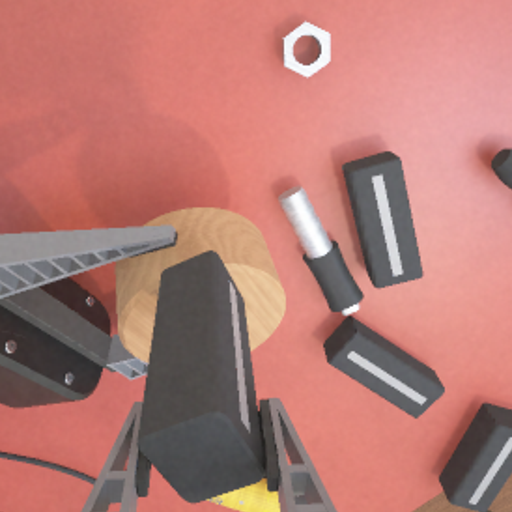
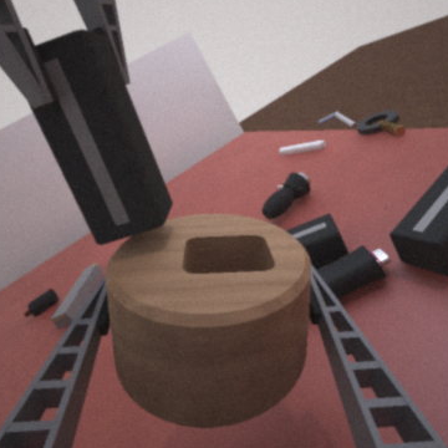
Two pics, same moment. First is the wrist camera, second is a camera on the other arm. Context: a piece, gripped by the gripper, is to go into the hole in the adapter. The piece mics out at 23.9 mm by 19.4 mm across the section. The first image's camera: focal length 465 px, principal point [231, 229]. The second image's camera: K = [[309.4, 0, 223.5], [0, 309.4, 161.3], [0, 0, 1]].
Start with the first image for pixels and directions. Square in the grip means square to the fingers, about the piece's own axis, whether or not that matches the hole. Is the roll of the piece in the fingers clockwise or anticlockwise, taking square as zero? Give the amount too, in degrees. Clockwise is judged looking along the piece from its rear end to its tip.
25.7° anticlockwise

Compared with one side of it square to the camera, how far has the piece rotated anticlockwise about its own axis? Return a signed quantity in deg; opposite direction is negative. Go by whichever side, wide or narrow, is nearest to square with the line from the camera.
26.3

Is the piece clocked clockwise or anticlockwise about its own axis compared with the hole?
Clockwise

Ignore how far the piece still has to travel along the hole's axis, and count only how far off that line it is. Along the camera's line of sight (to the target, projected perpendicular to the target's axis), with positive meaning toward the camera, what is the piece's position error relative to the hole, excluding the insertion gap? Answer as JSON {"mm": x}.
{"mm": 33}

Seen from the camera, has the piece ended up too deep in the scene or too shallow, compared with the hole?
Too shallow

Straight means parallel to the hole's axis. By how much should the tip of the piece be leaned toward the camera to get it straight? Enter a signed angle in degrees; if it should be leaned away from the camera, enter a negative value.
16.2°

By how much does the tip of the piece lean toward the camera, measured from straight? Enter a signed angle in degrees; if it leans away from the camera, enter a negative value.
-16.2°

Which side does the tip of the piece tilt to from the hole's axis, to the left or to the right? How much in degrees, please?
7.4° right

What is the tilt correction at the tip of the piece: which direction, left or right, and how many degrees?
Left, 7.4°
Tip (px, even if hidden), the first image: [203, 287]
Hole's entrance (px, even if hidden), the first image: [207, 334]
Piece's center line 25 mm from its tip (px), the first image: [203, 342]
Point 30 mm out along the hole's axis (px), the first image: [223, 411]
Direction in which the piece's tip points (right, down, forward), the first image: [-0.05, -0.48, 0.88]
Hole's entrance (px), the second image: [227, 252]
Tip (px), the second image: [137, 223]
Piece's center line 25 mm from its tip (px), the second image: [108, 156]
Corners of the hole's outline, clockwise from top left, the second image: [186, 237], [263, 234], [278, 270], [181, 274]
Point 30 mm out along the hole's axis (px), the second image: [226, 156]
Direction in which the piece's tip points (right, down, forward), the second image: [0.31, 0.92, 0.24]
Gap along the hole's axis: 0.4 cm
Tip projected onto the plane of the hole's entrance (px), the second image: [138, 235]
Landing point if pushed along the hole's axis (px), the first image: [201, 277]

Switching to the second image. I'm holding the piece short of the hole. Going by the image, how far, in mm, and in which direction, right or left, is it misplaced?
28 mm, left

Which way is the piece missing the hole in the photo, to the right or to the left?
It's missing it to the left.
